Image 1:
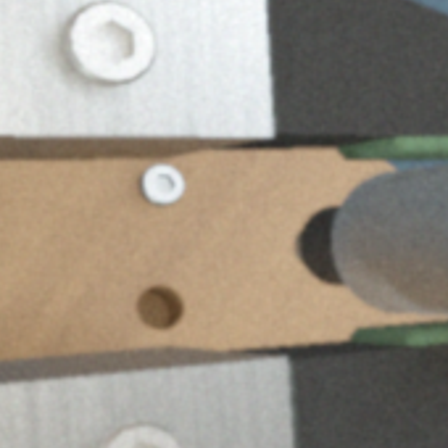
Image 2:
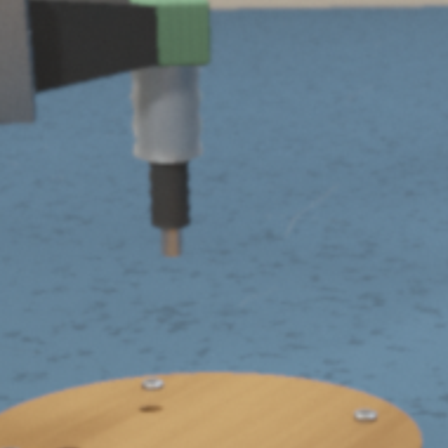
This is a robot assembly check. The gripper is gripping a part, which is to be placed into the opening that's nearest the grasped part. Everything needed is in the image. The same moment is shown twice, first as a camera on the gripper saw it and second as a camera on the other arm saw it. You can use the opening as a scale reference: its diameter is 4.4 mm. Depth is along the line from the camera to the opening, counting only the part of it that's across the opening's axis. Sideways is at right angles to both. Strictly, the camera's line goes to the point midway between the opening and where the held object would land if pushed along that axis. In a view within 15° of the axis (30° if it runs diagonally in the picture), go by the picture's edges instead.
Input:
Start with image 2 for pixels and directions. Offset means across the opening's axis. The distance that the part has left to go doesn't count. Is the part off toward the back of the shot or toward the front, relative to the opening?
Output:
Toward the back
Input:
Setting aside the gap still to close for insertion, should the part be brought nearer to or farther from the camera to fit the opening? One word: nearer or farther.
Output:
nearer
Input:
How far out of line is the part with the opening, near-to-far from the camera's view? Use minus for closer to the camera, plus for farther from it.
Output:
+2 mm
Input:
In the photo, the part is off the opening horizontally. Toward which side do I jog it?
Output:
The left side
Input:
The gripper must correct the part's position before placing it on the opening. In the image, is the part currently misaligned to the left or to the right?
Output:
To the right
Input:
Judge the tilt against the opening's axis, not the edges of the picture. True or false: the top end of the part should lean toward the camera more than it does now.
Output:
False
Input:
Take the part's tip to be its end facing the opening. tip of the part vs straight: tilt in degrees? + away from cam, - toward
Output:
+8°
